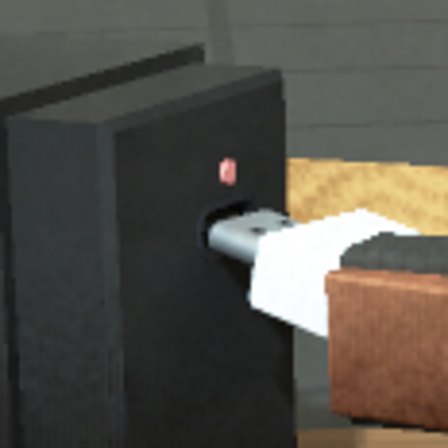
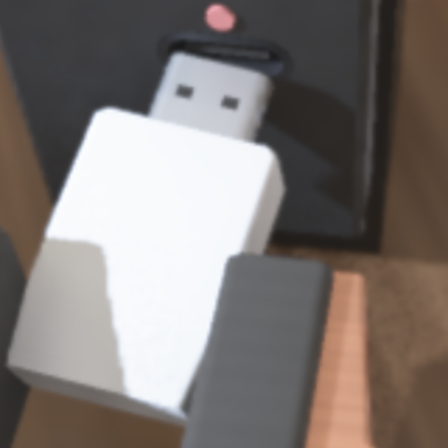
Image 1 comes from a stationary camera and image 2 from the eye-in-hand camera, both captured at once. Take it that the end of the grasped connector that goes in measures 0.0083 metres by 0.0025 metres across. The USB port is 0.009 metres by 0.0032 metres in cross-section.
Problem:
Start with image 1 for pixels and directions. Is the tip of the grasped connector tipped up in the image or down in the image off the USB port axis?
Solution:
Up
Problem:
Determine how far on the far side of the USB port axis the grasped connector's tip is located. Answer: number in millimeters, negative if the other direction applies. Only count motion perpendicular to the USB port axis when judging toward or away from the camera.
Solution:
0
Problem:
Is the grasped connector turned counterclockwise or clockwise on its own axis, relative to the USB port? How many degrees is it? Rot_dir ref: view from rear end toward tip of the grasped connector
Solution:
1 degree counterclockwise
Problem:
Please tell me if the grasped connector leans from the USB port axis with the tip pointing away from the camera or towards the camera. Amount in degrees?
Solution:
7 degrees away
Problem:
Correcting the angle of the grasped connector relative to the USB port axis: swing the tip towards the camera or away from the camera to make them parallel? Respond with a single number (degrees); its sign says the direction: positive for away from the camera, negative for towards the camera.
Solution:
-7
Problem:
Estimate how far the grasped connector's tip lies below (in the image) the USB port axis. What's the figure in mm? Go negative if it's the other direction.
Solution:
0
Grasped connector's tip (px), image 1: (238, 228)
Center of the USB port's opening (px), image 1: (228, 224)
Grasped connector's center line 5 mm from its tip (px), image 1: (285, 248)
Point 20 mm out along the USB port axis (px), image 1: (445, 240)
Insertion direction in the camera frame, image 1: [-0.92, -0.07, 0.38]
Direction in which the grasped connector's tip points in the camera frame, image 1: [-0.82, -0.33, 0.47]
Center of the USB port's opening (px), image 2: (225, 58)
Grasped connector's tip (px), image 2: (223, 69)
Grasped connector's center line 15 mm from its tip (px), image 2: (160, 239)
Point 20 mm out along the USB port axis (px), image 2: (177, 265)
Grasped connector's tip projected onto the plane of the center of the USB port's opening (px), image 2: (225, 61)
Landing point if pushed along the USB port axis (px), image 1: (228, 227)
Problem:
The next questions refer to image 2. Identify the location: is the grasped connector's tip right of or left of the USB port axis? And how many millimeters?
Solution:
0 mm
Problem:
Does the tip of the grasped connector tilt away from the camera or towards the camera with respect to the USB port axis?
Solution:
Towards
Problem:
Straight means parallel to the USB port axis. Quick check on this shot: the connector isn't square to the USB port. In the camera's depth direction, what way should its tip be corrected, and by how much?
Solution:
Away from the camera, 15°
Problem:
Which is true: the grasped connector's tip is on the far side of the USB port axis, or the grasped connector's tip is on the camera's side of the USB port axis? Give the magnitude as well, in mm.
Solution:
0 mm
